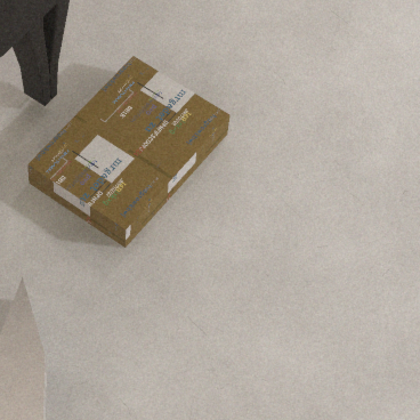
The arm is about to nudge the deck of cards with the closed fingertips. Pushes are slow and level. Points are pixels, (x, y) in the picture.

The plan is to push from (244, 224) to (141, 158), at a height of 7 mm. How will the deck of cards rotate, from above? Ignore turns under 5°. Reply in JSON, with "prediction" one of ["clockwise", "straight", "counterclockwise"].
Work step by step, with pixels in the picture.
In the picture, it goes mostly left.
The center of mass is at (129, 149).
The push's line passes through the center of mass.
Pushing left, through the center of mass, slides it with almost no turn.
Answer: {"prediction": "straight"}
